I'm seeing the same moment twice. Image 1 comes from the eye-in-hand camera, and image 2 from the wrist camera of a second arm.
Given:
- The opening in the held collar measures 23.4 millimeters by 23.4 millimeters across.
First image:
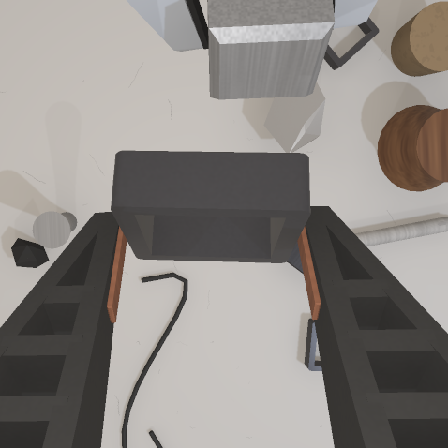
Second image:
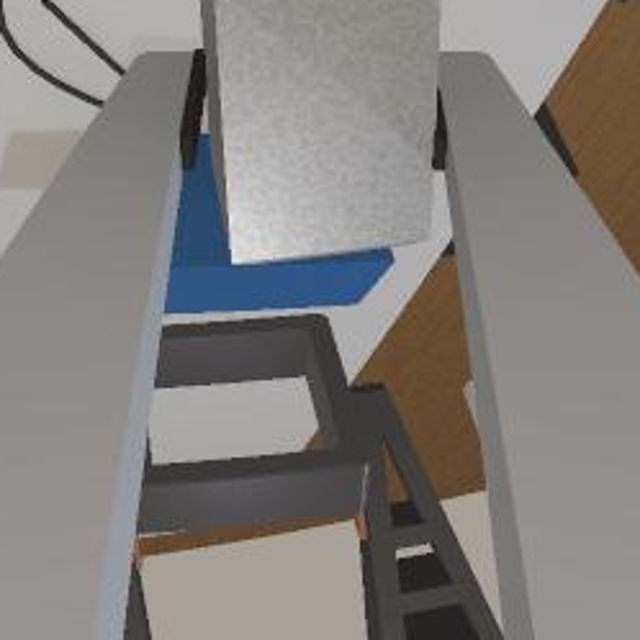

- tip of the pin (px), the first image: x=266, y=72
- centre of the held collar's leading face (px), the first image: x=211, y=189
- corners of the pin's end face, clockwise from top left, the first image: x=219, y=44, x=322, y=39, x=305, y=96, x=219, y=99
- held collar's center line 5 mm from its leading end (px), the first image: x=210, y=215
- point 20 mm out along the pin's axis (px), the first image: x=272, y=164
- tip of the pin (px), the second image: x=314, y=209
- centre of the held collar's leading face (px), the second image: x=235, y=392
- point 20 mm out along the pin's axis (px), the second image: x=316, y=333
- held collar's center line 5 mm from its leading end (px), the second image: x=235, y=418
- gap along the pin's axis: 25.9 mm
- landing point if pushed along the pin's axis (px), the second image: x=222, y=234
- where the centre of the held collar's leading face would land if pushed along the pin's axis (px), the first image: x=208, y=65

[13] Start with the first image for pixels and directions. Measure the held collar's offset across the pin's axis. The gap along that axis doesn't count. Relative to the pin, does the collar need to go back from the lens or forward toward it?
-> Back from the lens, 3.6 mm.

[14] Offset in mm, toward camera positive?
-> 3.6 mm

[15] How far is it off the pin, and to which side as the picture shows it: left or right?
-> 11.2 mm to the left

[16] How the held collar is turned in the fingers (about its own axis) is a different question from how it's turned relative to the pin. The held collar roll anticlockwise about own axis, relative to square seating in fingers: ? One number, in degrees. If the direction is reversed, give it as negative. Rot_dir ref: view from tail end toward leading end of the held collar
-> 0

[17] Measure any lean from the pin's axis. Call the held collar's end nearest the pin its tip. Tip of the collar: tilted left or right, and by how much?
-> Right by 3°

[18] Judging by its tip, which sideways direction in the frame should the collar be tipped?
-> Left

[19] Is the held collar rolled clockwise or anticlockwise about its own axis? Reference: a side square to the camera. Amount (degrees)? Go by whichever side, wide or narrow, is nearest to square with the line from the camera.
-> anticlockwise, 1 deg

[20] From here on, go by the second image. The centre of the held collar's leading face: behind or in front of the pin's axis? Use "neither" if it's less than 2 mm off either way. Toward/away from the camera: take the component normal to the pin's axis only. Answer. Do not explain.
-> in front

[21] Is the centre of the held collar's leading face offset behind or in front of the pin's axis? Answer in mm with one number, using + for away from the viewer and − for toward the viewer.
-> -4.2

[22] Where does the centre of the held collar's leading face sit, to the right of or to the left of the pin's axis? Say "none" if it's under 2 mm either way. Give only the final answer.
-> left

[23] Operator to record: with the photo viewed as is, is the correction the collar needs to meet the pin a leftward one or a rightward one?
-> Rightward
